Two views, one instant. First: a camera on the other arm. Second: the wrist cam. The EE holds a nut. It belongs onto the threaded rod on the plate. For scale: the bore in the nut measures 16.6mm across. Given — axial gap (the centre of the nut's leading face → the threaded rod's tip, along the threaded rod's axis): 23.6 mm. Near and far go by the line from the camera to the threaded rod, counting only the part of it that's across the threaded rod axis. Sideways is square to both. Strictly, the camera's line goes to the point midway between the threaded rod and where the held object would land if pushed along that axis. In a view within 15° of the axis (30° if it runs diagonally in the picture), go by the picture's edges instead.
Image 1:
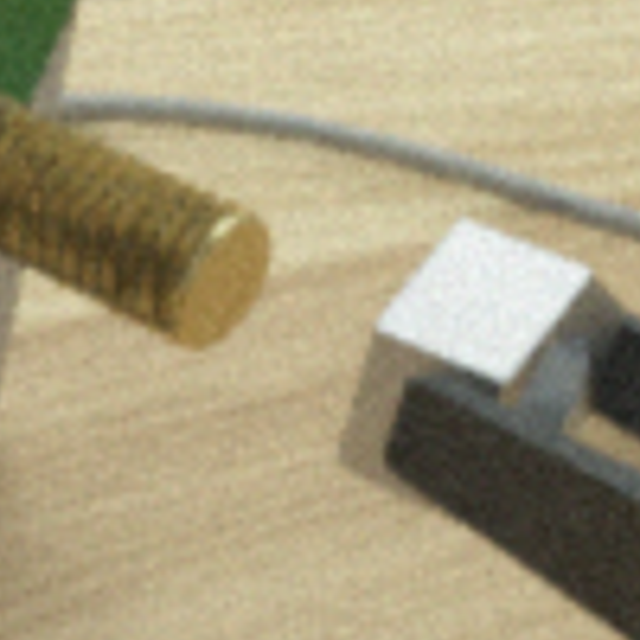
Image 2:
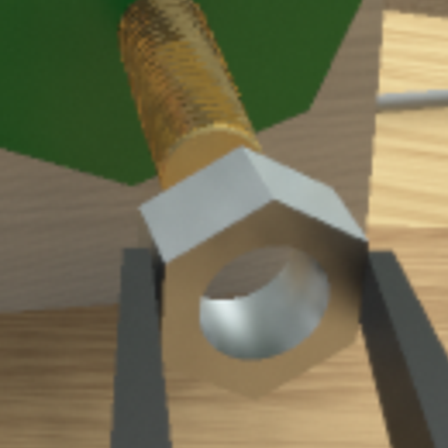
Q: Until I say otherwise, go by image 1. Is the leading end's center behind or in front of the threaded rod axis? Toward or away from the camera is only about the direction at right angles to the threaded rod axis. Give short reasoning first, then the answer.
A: Image 1: leading end at x=417, y=357, threaded rod at x=227, y=285
Image 2: leading end at x=233, y=246, threaded rod at x=213, y=175
Let g be the gap along the axis, d the offset away from image 1's camera, and s the offset downward in image 1
s ≈ -1.9 mm
In image 1 it looks 19.5 mm out along the axis: 0.88 g + 0.47 d = 19.5
In image 2 it looks -0.6 mm across the axis (right is positive): 0.69 d - 0.73 s = -0.6
Solving: g = 23.7 mm, d = -2.9 mm
So: in front
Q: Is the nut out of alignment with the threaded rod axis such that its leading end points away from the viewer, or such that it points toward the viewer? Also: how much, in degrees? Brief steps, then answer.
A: Leading end at x=417, y=357
10 mm back along its center line: x=509, y=396
If it were straight, that would be at x=504, y=399
The difference has a component of 3.5 px away from the viewer
At about 4.12 px/mm, that's 3.5 / 4.12 = 0.8 mm
Its tail end leans asin(0.8 / 10) = 5° that way, so its leading end points toward the viewer
So: toward, 5°
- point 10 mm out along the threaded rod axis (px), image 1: x=306, y=324
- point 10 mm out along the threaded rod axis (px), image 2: x=226, y=211
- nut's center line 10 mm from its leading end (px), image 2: x=256, y=288
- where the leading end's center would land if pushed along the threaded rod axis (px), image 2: x=202, y=158
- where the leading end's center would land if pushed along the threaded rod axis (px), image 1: x=224, y=263
